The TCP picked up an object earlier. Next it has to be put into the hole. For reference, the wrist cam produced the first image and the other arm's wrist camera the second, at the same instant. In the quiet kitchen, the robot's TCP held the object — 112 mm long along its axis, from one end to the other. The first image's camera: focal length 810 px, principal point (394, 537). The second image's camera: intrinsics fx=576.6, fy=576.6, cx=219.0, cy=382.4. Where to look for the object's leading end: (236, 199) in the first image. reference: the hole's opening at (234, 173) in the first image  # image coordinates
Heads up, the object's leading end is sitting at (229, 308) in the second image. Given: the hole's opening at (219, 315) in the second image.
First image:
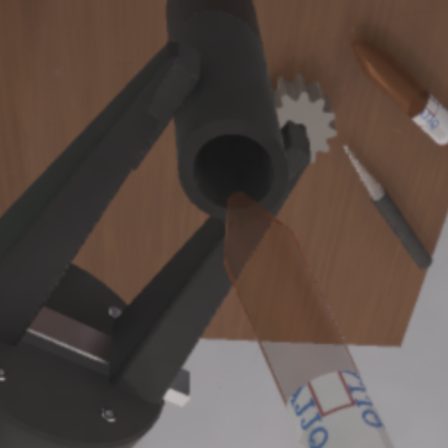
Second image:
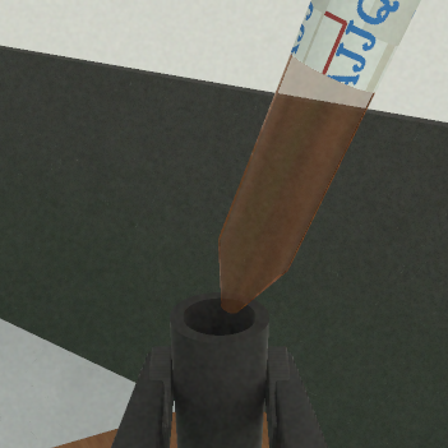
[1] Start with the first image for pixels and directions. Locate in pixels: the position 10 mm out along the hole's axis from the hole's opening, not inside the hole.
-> (237, 197)
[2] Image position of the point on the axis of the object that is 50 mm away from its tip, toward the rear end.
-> (314, 372)
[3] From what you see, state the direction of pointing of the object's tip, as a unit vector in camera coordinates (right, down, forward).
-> [-0.40, -0.88, 0.27]
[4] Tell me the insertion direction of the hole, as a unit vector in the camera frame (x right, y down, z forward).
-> [-0.19, -0.81, 0.55]
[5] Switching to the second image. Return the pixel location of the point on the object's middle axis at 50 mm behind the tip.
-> (319, 104)
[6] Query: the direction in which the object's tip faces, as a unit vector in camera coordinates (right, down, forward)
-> [-0.34, 0.72, 0.60]
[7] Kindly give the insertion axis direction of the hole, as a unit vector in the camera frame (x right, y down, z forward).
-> [0.00, 0.80, 0.60]
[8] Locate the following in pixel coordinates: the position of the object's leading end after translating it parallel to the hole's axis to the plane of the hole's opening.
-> (229, 322)
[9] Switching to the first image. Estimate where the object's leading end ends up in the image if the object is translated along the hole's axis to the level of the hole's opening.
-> (235, 189)
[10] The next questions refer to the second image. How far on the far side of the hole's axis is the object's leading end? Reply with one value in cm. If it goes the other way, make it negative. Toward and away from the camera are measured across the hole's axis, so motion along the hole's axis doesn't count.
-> -0.32
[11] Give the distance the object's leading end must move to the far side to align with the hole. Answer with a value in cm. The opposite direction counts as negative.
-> 0.32
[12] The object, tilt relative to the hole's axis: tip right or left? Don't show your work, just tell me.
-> Left
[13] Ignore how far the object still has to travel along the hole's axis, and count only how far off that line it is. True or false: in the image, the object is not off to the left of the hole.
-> True
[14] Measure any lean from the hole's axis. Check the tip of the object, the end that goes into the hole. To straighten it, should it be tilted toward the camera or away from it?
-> Toward the camera
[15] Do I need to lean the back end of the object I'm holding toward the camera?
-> No.
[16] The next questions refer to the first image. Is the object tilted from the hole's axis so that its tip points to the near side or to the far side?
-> Near side
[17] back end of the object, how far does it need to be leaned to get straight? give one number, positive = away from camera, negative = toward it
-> -15°
